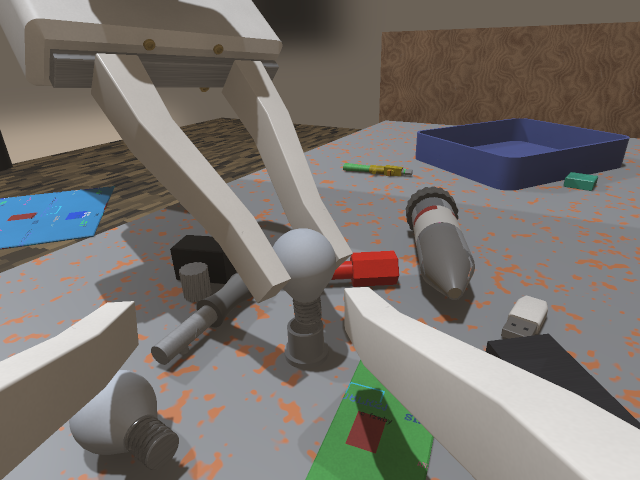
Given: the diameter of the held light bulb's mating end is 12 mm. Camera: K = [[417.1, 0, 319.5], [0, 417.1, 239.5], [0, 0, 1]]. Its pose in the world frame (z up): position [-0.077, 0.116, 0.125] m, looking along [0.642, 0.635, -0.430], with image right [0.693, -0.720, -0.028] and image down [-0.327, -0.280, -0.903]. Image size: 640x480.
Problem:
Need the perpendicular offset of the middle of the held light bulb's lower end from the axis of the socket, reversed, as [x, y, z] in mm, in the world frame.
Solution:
[-2.6, -0.4, 0.0]
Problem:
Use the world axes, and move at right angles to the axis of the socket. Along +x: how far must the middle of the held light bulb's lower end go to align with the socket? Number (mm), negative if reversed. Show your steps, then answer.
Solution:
Move right ≈ -1.6 mm, along [0.73, -0.68, 0.00]
Move farther from the camera ≈ -2.1 mm, along [0.68, 0.73, 0.00]
x: -1.6 × 0.73 + -2.1 × 0.68 = -2.6 mm
Answer: -2.6
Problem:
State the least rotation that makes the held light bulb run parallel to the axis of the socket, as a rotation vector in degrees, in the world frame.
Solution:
[1, 2, 0]
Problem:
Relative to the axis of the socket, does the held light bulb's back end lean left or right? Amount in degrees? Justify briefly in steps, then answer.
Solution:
Bottom at (308, 317)
30 mm back along its center line: (302, 256)
If it were straight, that would be at (305, 255)
The difference has a component of 3.3 px left
At about 2.5 px/mm, that's 3.3 / 2.5 = 1.3 mm
Its back end leans asin(1.3 / 30) = 2° that way, so its bottom points right
Answer: 2 degrees left
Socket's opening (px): (305, 324)
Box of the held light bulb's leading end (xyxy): [295, 309, 321, 325]
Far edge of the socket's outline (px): (304, 315)
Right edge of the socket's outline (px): (320, 323)
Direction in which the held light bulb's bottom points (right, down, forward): [0.07, 0.89, 0.44]
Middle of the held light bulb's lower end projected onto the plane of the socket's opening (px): (308, 321)
